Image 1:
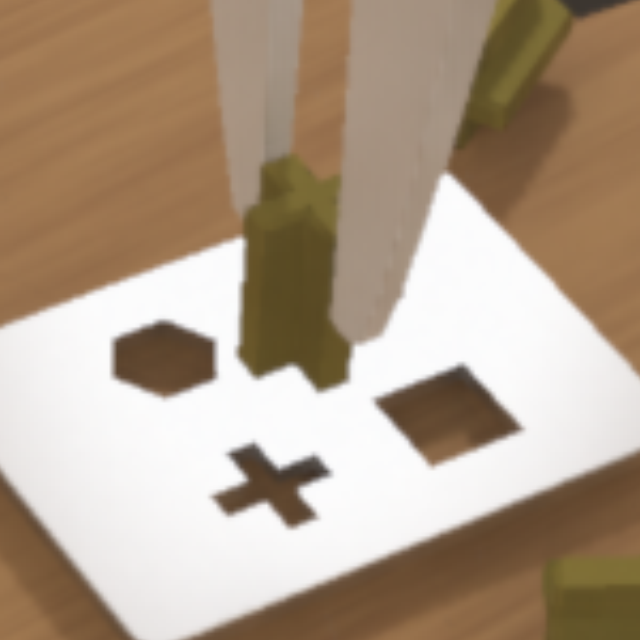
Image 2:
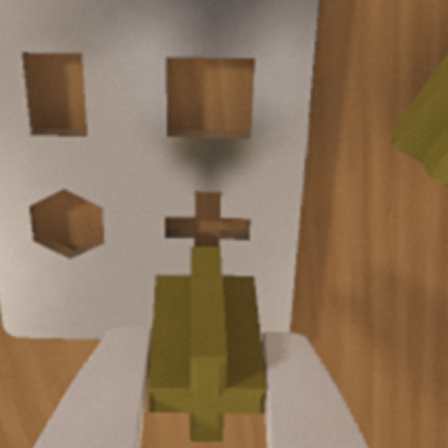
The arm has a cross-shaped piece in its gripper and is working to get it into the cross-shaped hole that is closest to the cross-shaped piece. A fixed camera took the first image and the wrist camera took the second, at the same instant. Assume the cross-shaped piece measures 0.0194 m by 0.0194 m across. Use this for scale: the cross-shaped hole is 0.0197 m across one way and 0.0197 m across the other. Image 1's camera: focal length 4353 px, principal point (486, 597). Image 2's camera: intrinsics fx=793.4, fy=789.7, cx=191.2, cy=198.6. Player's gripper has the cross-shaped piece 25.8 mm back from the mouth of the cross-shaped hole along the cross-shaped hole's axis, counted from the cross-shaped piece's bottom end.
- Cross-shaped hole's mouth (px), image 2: (207, 228)
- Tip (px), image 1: (300, 353)
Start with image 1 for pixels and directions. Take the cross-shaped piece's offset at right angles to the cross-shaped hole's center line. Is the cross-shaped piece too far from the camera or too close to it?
Too far from the camera, by 2.1 mm.
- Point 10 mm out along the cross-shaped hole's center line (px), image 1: (274, 438)
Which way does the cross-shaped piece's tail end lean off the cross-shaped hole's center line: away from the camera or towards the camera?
Towards
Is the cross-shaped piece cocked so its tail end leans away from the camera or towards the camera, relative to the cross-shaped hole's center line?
Towards
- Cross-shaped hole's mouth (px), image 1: (272, 485)
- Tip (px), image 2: (204, 283)
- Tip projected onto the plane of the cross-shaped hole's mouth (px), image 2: (207, 214)
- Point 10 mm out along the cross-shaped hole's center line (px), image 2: (206, 253)
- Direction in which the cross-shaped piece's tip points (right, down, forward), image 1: [-0.09, 0.66, 0.74]
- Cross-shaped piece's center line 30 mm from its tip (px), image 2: (207, 393)
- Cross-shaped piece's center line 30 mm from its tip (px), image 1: (312, 207)
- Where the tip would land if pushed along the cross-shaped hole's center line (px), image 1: (292, 476)
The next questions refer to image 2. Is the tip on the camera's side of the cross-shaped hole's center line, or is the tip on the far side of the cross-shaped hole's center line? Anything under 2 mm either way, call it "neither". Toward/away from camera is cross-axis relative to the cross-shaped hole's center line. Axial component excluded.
Camera's side
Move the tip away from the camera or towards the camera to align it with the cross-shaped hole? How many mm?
Away, 3.7 mm
